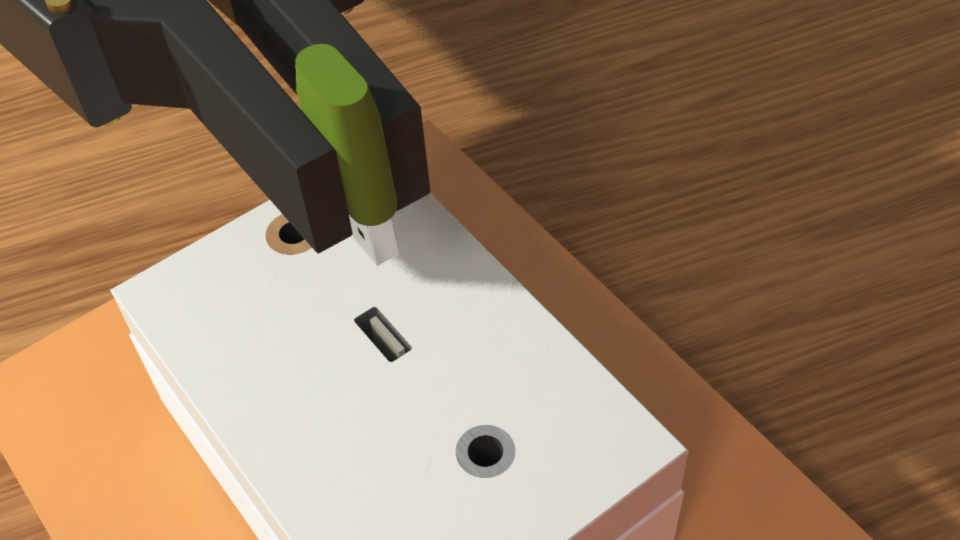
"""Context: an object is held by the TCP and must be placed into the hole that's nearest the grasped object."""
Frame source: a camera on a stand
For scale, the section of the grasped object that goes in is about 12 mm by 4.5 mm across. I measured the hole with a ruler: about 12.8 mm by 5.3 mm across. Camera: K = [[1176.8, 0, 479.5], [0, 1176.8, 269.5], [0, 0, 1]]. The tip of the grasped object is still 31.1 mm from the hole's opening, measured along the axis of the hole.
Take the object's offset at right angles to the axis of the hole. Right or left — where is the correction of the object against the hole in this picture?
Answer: Left
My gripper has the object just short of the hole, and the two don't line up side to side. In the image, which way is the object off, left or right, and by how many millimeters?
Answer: Right, 0.9 mm
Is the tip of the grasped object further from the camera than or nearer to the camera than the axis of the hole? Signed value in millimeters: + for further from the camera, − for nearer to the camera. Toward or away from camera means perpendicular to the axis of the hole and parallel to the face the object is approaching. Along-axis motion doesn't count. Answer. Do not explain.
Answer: -2.0
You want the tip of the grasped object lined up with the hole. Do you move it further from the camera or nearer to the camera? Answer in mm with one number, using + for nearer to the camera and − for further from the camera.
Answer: -2.0
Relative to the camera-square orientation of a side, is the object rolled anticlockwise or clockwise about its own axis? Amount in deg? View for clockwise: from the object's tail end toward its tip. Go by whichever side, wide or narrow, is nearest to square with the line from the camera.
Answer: Anticlockwise, 21 degrees
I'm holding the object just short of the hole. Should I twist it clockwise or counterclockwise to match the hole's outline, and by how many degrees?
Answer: Counterclockwise, 3 degrees.
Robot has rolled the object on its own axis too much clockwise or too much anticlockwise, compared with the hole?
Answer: clockwise
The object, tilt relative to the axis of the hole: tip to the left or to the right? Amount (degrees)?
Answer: Right, 2 degrees
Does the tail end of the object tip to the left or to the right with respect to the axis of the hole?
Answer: Left
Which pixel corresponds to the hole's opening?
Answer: [382, 334]
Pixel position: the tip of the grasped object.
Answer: [369, 237]
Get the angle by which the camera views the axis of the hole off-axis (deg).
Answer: 35 degrees
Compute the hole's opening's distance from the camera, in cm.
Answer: 22.3 cm
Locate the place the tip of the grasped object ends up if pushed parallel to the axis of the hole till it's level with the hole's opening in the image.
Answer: [388, 341]
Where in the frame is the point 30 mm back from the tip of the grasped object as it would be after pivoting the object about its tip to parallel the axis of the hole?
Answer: [345, 109]
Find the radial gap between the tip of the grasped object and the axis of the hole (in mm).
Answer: 2.2 mm
